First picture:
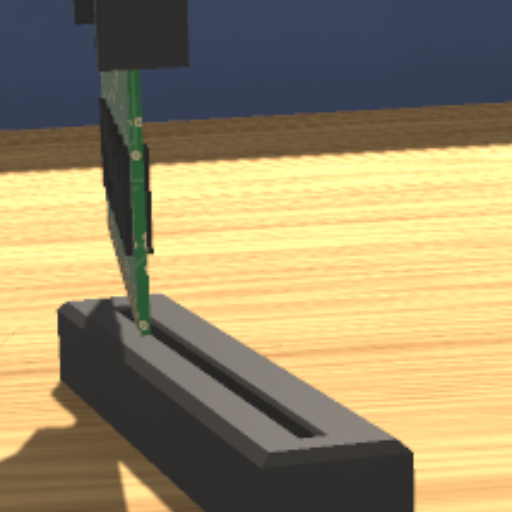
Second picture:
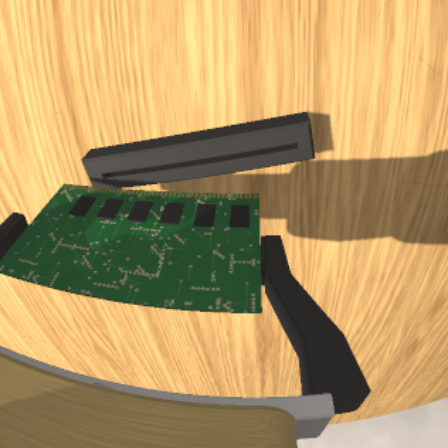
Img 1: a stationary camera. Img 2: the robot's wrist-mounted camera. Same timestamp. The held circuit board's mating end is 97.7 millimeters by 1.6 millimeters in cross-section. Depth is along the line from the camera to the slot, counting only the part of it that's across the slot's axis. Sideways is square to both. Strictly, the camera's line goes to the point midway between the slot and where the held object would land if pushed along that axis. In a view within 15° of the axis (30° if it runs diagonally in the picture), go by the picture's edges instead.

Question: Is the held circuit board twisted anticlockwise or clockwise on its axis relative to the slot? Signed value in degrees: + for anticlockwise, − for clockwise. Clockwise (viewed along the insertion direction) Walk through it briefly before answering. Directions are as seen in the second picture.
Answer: Across its leading end, its midline runs from (68, 185) to (253, 194)
Matched to the slot, that would run from (74, 200) to (251, 178)
So it's rolled about 11° clockwise
Final answer: -11
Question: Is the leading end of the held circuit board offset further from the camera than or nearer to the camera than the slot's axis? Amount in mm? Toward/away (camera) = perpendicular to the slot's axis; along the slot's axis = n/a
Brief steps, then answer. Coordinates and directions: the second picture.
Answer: The second picture: leading end at (153, 192), slot at (193, 163)
The first picture: leading end at (126, 274), slot at (203, 361)
Let g be the gap along the axis, d the offset away from the second picture's camera, and s the offset to the right in the second picture
s ≈ -12.2 mm
In the second picture it looks 18.7 mm out along the axis: 0.51 g + 0.85 d + 0.07 s = 18.7
In the first picture it looks 13.7 mm out along the axis: 0.98 g + 0.07 d - 0.19 s = 13.7
Solving: g = 10.4 mm, d = 16.8 mm
Final answer: Further, 16.8 mm
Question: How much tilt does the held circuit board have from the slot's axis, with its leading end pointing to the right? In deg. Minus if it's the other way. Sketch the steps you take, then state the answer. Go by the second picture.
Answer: Leading end at (153, 192)
50 mm back along its center line: (118, 269)
If it were straight, that would be at (118, 269)
The difference has a component of 0.0 px to the left
At about 2.9 px/mm, that's 0.0 / 2.9 = 0.0 mm
Its back end leans asin(0.0 / 50) = 0° that way
Final answer: 0
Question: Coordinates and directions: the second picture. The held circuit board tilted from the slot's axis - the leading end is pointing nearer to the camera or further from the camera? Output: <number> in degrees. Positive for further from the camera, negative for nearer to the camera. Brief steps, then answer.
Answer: If it were straight, the held circuit board would be seen about 38° from end-on
It's seen about 38° from end-on
Its back end leans 38 - 38 = 0°
Final answer: 0
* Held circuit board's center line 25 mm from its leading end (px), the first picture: (118, 109)
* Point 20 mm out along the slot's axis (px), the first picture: (198, 225)
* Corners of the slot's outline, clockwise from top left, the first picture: (116, 308), (132, 306), (318, 432), (298, 434)
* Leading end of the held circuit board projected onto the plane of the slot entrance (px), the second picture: (158, 180)
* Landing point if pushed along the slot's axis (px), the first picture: (129, 341)
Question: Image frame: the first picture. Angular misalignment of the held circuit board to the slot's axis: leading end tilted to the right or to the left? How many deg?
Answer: 0°
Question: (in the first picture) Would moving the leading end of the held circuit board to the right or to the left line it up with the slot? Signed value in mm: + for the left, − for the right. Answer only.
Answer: -10.9
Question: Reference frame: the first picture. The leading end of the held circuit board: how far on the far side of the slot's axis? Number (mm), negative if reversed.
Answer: +17.6
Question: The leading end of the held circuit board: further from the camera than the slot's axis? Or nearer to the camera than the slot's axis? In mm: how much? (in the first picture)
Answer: Further, 17.6 mm
